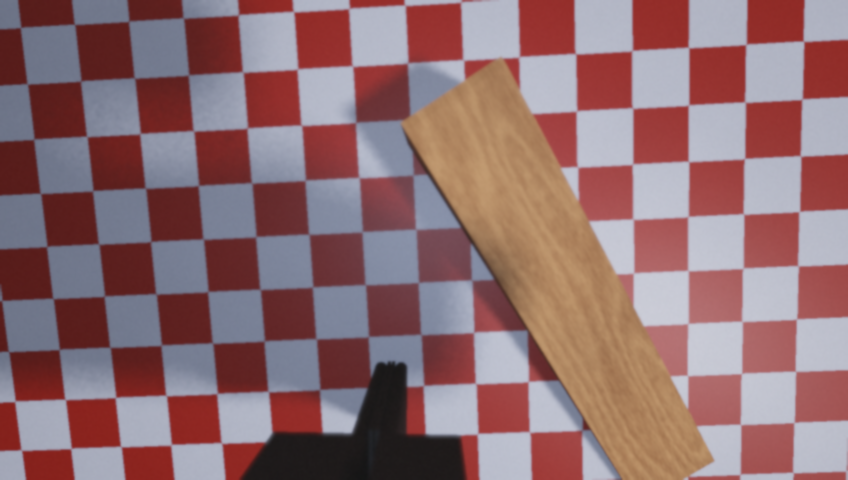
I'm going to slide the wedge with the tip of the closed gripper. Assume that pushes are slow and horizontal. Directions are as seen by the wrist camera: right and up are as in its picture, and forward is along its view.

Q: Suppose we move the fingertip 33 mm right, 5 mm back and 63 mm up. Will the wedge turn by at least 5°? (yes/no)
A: yes

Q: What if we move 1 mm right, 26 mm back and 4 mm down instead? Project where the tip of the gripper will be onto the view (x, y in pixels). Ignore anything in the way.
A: (385, 469)

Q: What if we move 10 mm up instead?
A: (391, 363)

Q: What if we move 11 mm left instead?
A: (352, 399)

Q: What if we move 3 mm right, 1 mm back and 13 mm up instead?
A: (401, 353)
